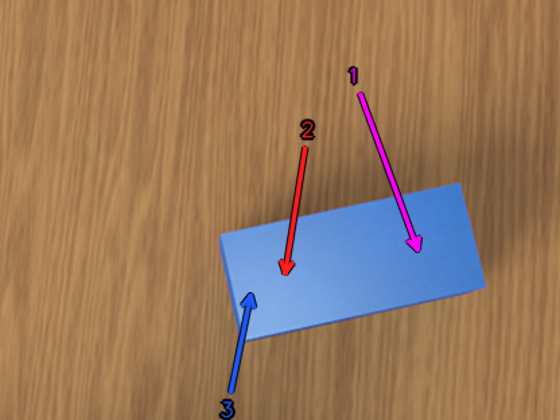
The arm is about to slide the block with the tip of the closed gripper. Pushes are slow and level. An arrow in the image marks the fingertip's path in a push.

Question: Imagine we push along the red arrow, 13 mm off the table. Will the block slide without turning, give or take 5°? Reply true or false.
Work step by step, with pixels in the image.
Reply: The push goes from (305, 147) to (285, 273).
In the image, it goes mostly down.
The center of mass is at (346, 265).
The push's line passes left of the center of mass.
Pushing down, left of the center of mass, turns it counterclockwise.
Answer: false
